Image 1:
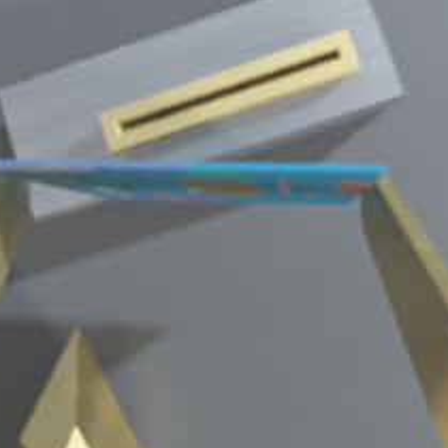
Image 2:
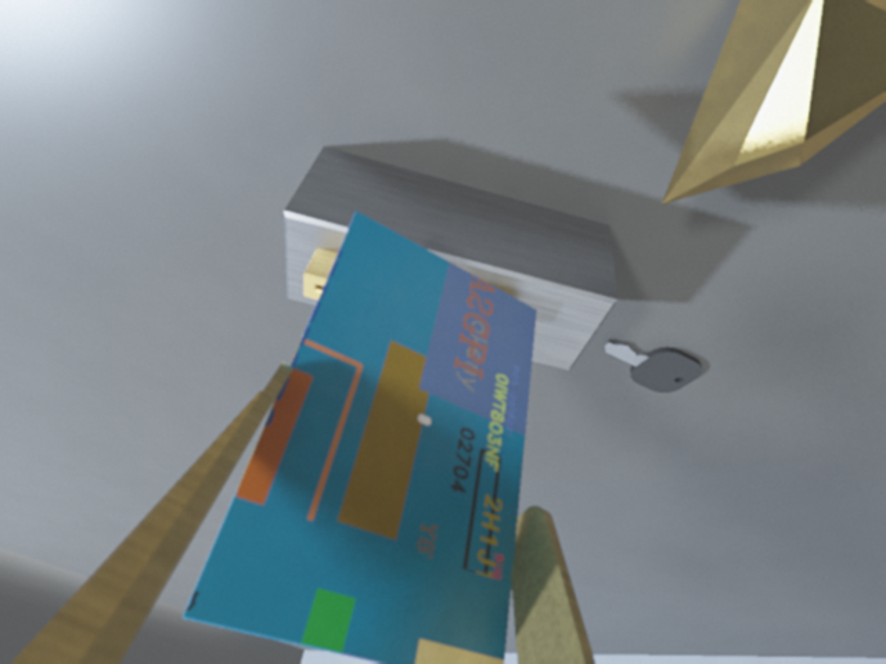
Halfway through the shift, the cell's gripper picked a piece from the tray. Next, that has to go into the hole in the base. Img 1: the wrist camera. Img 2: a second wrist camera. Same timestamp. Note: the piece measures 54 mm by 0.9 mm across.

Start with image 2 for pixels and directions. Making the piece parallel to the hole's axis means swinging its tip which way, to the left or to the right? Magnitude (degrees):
0°

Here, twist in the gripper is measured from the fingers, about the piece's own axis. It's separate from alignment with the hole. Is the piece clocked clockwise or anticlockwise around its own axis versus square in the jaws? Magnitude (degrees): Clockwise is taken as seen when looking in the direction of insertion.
0°

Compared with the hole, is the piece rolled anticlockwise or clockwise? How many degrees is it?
Clockwise, 19°

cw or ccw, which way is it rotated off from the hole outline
cw

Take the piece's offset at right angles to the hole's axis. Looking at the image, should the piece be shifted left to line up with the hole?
Yes

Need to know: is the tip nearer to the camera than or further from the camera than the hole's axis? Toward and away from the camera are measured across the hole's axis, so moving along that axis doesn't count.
Nearer
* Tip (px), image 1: (228, 200)
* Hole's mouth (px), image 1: (227, 91)
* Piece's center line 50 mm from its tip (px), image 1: (200, 185)
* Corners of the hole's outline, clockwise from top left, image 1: (117, 123), (336, 48), (340, 57), (120, 132)
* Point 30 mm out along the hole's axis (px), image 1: (216, 77)
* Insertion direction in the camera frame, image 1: [0.13, 0.12, 0.98]
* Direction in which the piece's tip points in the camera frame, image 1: [0.15, 0.22, 0.96]
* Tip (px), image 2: (452, 263)
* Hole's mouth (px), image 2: (409, 311)
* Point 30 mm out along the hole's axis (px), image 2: (386, 395)
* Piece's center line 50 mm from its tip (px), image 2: (409, 445)
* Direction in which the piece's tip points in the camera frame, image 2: [0.17, -0.79, 0.58]
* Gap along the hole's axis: 3 mm
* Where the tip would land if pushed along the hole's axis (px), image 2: (453, 257)
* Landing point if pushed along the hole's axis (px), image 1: (228, 200)
